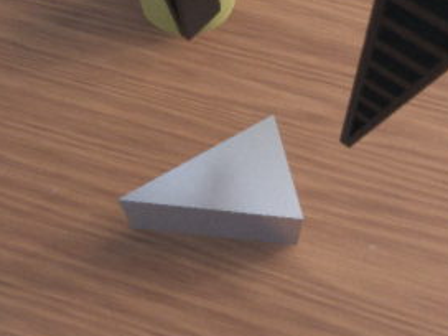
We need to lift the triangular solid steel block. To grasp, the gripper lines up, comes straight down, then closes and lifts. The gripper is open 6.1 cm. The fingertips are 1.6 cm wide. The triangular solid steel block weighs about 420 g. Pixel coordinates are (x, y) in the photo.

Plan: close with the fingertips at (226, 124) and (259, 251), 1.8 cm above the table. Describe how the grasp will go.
It's held firmly, and lifts cleanly.
